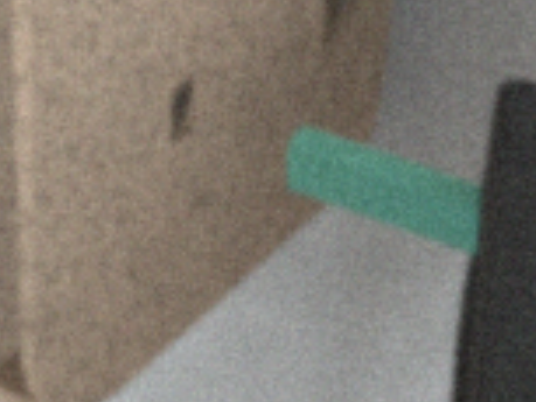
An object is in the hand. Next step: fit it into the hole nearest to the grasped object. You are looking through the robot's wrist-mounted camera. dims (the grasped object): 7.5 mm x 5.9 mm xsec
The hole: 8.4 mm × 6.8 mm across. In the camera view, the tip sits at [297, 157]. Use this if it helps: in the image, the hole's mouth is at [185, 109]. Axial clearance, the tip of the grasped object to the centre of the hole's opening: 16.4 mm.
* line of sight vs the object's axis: 65 degrees
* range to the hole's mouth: 18.3 cm
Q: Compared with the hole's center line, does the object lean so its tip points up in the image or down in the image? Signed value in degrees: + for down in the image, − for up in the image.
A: 2
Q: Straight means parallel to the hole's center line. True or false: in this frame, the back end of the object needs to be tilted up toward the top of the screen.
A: False
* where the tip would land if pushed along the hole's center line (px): [181, 112]
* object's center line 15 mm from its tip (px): [411, 196]
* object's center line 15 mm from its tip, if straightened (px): [409, 201]
